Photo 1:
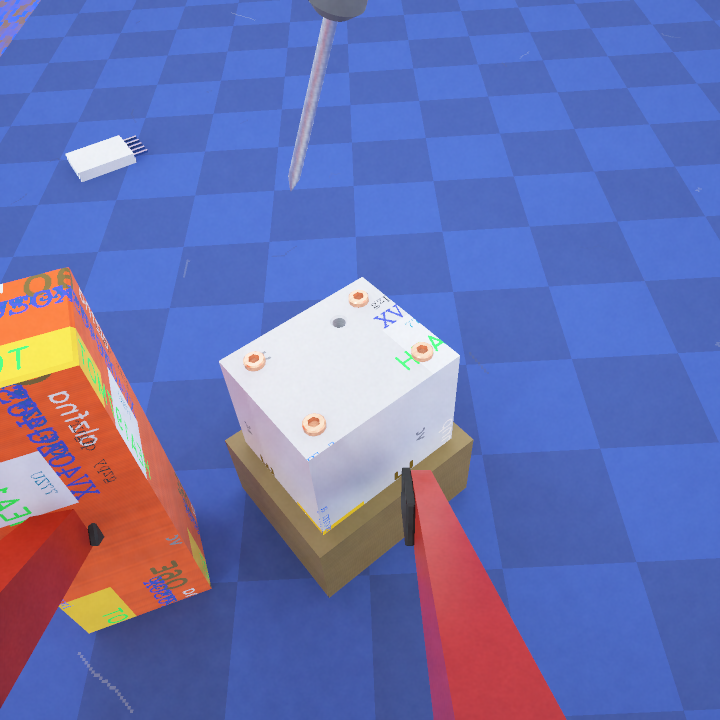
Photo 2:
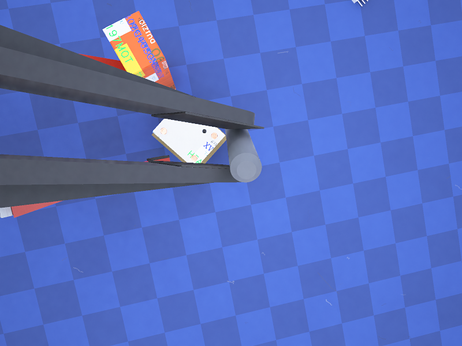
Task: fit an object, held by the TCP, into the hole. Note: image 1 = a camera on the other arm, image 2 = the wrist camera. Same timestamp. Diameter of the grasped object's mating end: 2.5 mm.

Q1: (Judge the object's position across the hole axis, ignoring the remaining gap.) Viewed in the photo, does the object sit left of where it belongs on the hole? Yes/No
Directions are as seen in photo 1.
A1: Yes

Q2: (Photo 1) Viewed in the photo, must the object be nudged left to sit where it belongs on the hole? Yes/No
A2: No

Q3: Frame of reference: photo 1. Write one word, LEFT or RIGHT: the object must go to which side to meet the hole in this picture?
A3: RIGHT

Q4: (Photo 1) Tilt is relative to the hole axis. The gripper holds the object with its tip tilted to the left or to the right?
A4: The tip is tilted to the left.

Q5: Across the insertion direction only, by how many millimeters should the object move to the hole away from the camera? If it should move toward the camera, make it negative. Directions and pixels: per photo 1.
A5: -18.9 mm

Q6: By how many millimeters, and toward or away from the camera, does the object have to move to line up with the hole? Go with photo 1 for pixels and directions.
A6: 18.9 mm toward the camera.

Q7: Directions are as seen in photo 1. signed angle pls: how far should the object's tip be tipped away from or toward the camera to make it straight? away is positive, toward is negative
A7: -8°

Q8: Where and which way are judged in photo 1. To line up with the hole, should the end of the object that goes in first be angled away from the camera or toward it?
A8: toward

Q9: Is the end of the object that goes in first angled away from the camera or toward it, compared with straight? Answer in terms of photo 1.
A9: away
